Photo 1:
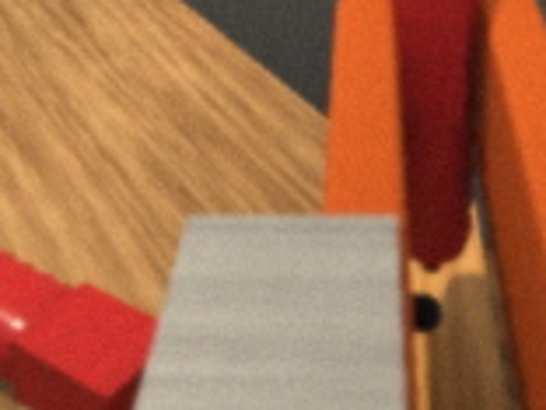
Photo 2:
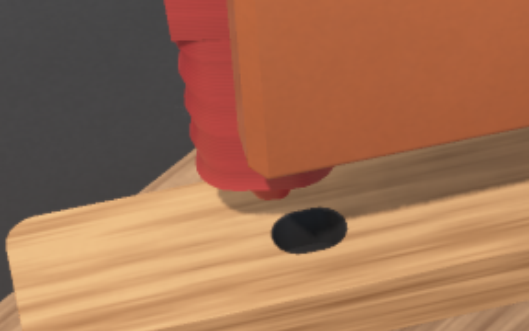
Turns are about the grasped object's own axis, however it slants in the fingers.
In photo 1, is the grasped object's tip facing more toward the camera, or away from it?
away

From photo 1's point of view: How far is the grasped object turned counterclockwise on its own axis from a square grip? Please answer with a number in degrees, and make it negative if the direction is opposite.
-16

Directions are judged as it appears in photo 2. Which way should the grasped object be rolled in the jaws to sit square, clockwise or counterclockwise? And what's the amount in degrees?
16° counterclockwise

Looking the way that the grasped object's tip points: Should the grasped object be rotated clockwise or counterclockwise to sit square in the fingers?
counterclockwise

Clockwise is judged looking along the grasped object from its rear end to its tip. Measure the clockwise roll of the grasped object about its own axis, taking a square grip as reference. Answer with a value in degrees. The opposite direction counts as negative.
16
